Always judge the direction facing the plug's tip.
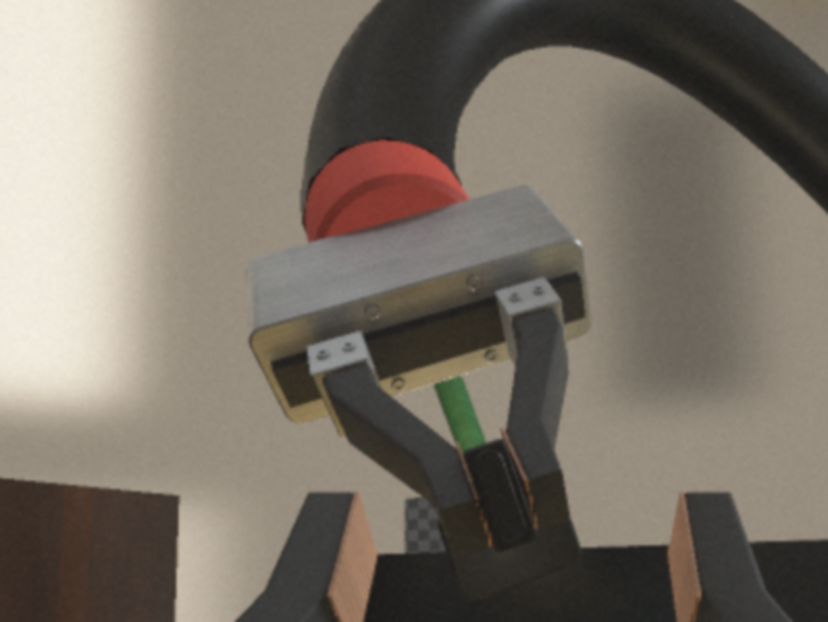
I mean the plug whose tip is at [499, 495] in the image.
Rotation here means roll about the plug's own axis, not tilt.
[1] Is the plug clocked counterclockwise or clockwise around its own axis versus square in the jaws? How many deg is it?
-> Counterclockwise, 0.2°

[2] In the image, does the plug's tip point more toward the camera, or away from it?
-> Toward
